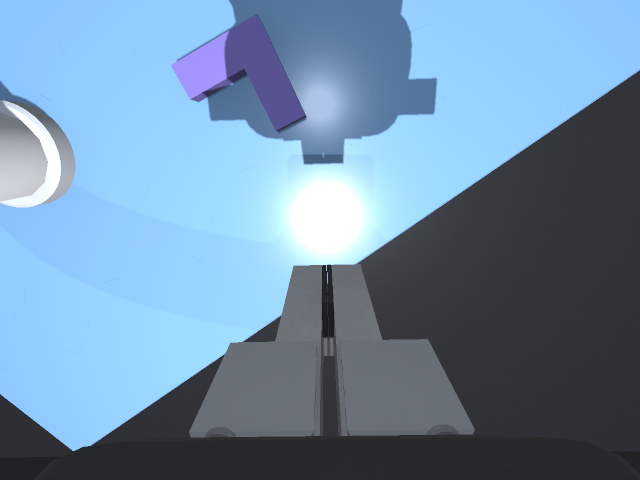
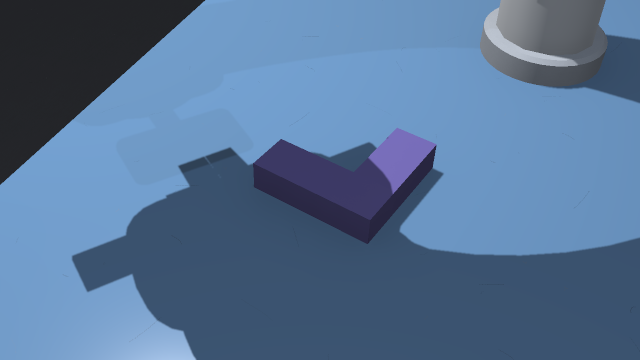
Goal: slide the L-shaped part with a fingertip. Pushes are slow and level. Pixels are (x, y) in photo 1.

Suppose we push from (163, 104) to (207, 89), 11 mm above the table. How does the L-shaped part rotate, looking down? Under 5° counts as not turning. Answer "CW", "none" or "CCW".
none
